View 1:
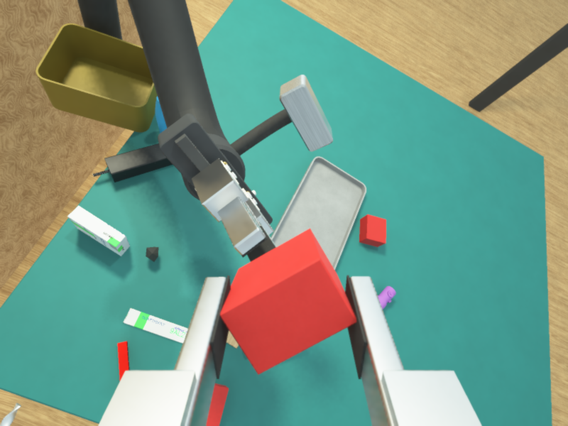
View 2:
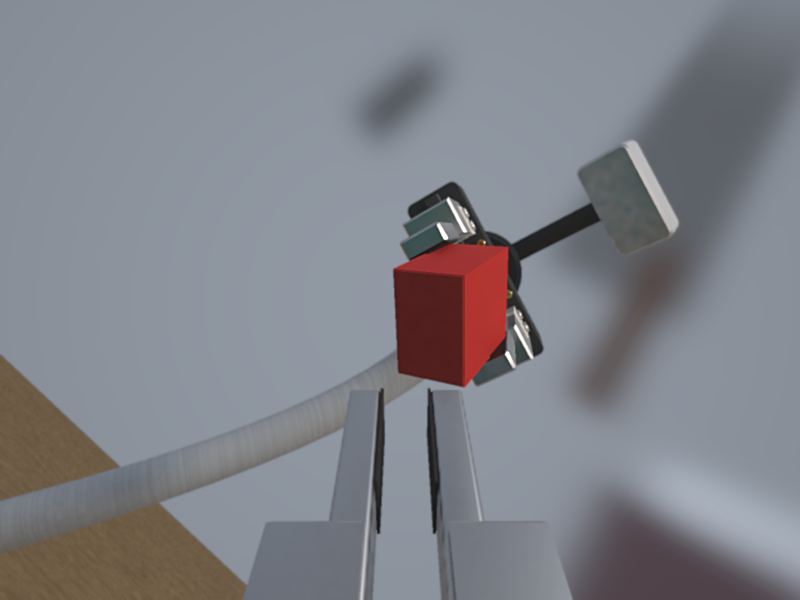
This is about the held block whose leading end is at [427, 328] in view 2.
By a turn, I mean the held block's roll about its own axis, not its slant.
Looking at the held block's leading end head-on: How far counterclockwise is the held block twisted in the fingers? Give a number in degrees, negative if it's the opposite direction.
-30
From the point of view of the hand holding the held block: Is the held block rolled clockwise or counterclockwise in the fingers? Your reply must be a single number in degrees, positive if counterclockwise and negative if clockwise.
+30
